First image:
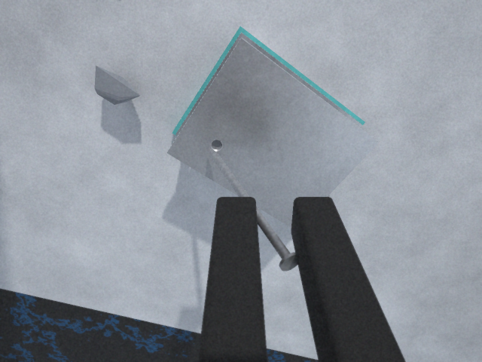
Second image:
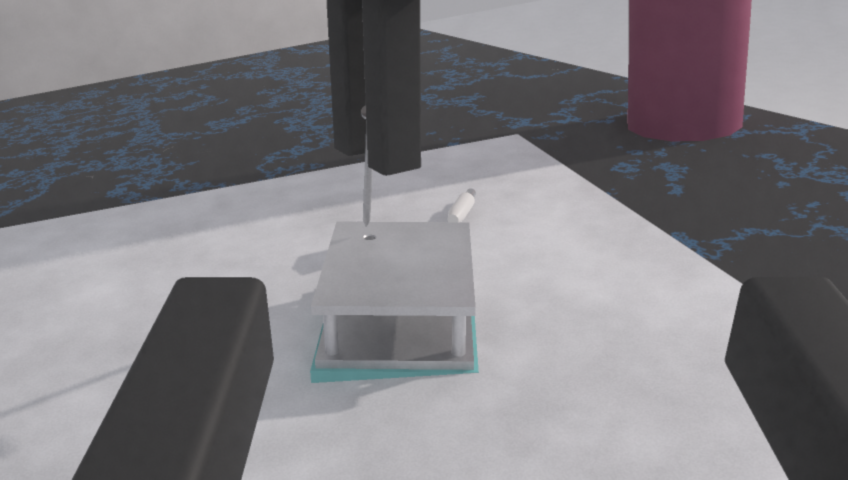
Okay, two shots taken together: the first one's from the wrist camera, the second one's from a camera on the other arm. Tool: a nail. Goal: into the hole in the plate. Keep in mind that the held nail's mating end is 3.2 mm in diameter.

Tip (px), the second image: (366, 226)
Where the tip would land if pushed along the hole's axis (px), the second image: (366, 235)
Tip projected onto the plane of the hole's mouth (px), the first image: (210, 145)
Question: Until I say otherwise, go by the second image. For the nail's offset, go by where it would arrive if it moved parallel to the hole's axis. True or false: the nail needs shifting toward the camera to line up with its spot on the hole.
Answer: True
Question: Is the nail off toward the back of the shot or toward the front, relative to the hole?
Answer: Toward the back
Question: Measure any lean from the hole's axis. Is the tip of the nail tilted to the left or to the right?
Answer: The tip is tilted to the left.
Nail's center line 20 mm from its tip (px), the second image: (367, 195)
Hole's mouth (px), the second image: (369, 237)
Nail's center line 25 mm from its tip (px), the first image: (234, 183)
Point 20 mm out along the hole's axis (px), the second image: (368, 192)
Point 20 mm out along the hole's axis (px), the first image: (213, 165)
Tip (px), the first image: (209, 148)
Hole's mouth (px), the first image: (216, 145)
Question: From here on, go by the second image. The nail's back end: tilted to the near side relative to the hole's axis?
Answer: Yes
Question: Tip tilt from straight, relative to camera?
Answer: 28° away from the camera.
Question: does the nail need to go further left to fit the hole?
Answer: no
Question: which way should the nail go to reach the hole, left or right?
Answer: right
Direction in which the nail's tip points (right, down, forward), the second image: [-0.08, 0.61, 0.79]
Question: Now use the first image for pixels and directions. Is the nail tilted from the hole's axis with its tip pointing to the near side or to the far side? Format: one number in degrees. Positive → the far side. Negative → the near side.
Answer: -6
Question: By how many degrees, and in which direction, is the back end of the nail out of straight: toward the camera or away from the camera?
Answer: 6°, away from the camera
